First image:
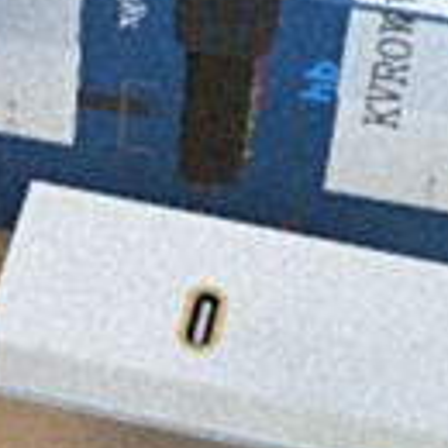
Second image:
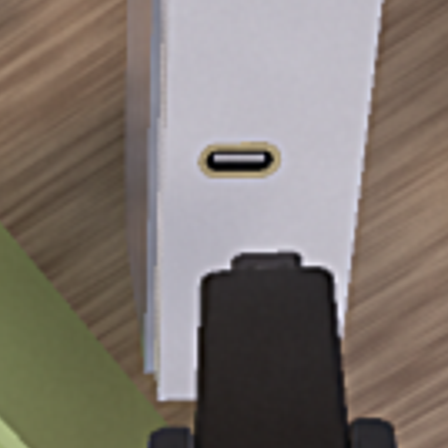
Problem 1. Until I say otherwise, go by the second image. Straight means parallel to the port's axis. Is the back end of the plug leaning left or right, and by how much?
Left, 7.7°

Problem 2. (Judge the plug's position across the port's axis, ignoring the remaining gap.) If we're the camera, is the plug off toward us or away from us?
toward us

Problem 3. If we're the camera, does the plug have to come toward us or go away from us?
away from us

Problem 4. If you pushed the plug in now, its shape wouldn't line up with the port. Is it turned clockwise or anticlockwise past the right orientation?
It's turned anticlockwise past it.

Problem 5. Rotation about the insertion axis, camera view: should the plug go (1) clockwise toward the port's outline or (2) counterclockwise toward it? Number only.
1

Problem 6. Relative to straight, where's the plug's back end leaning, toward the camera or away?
It's leaning toward the camera.

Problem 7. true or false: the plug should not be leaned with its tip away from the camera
true

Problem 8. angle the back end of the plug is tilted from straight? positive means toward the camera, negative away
+2.3°
